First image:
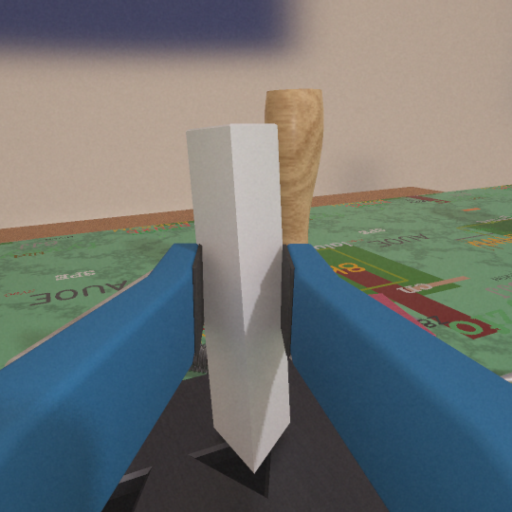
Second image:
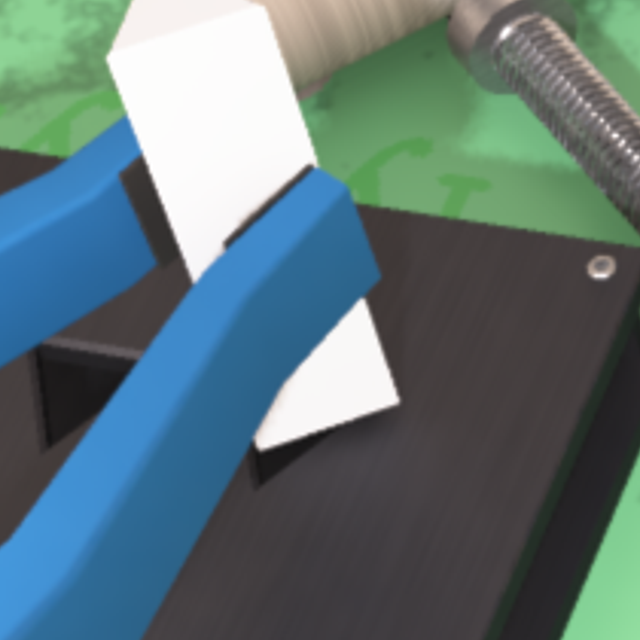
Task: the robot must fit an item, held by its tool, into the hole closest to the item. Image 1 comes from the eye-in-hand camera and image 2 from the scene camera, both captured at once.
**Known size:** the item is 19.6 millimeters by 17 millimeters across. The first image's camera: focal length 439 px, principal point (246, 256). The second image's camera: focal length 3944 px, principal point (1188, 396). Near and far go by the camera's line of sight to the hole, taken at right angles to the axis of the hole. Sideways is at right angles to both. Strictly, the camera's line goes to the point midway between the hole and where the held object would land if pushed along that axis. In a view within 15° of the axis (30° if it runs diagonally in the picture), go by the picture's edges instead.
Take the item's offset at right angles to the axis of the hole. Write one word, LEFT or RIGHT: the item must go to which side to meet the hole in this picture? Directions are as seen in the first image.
LEFT

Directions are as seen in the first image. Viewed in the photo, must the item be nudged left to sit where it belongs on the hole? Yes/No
Yes

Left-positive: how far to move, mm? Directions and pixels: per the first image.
3 mm

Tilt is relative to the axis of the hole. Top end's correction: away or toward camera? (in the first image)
toward

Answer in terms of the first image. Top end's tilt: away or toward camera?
away

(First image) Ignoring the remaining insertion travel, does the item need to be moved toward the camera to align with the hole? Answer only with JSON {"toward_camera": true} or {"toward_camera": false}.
{"toward_camera": true}

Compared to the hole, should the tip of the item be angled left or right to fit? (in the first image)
Left.

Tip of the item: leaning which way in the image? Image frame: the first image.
Right

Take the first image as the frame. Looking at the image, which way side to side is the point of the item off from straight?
Right

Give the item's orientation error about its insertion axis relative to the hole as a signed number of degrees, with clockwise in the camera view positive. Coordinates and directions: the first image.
23.2°
